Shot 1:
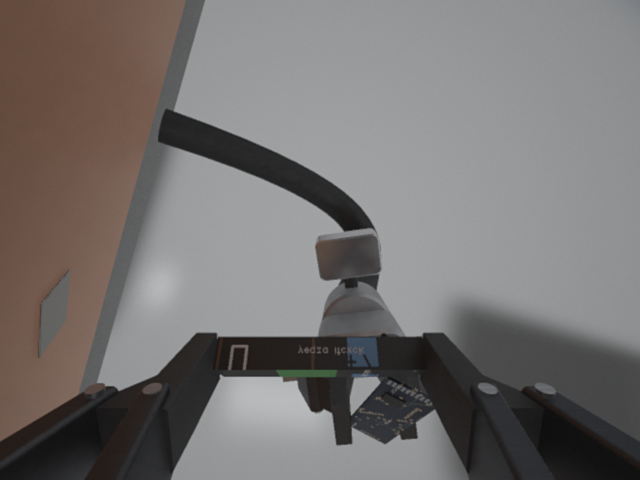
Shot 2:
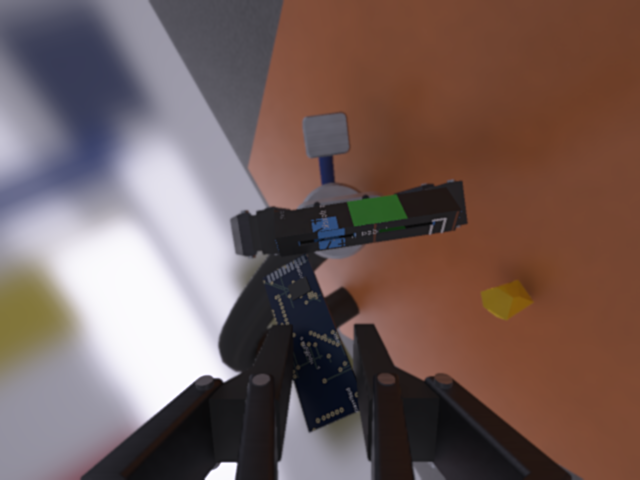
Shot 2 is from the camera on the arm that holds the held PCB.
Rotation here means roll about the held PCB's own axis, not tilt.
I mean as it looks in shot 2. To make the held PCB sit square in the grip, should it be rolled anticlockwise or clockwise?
Clockwise
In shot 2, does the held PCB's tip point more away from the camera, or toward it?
Away
